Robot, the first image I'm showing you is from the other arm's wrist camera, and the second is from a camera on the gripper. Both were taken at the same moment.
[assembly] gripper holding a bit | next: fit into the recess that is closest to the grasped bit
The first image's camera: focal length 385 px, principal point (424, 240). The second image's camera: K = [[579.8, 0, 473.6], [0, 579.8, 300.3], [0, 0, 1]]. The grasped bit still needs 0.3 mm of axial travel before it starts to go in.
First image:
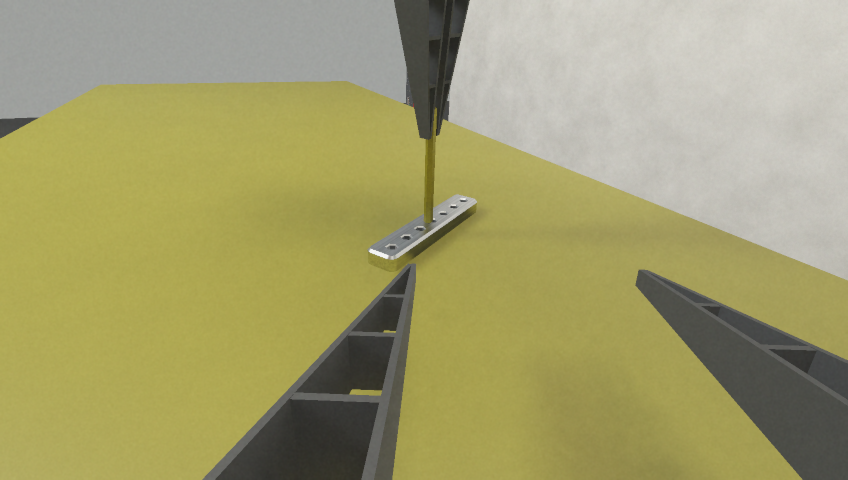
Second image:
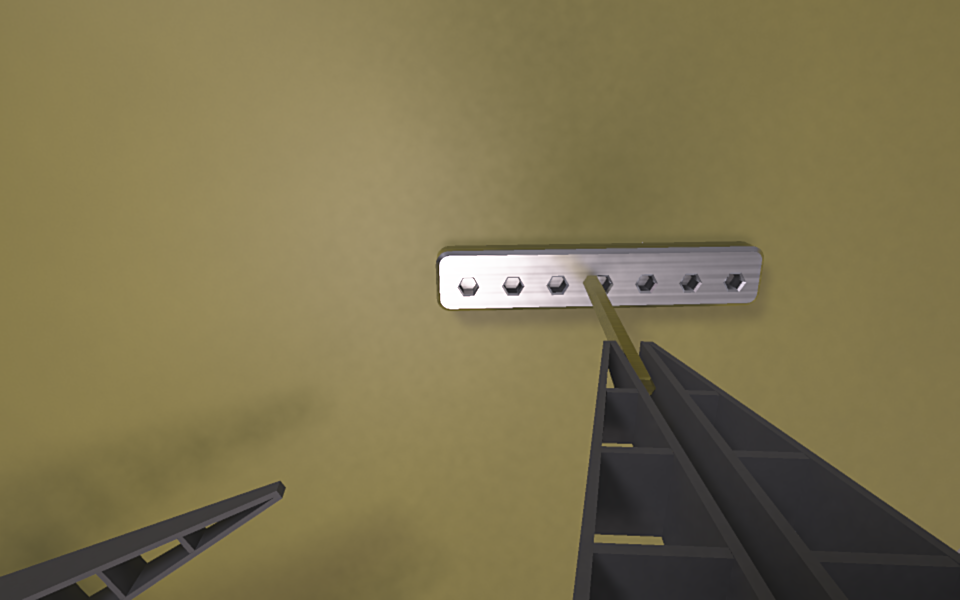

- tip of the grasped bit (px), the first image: (428, 221)
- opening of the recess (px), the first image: (432, 220)
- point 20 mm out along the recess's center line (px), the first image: (433, 190)
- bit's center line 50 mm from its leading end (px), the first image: (430, 144)
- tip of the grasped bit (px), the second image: (591, 282)
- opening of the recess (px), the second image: (602, 284)
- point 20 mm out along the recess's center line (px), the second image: (619, 304)
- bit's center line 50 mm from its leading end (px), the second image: (622, 347)
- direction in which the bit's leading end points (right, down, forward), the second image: [0.04, -0.34, 0.94]
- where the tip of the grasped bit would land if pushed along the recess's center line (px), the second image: (591, 282)
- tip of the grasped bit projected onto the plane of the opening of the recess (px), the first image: (428, 222)
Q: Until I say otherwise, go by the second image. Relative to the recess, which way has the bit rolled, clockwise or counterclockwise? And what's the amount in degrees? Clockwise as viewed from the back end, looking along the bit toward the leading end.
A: clockwise, 1°
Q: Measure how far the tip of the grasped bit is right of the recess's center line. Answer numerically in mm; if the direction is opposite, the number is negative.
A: -4
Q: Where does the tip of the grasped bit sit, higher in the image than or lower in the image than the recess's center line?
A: higher
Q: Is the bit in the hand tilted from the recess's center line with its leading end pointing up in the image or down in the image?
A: up
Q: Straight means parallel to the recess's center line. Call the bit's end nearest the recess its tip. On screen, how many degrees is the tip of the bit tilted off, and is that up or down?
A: 2°, up
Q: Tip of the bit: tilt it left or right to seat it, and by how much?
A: Left by 4°
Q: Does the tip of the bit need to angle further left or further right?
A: Further left
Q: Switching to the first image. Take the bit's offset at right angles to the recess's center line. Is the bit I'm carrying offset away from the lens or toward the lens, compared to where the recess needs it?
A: It's offset toward the lens.
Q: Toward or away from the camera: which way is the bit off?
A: Toward the camera
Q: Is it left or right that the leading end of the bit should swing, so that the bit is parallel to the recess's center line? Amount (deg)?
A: left, 1°
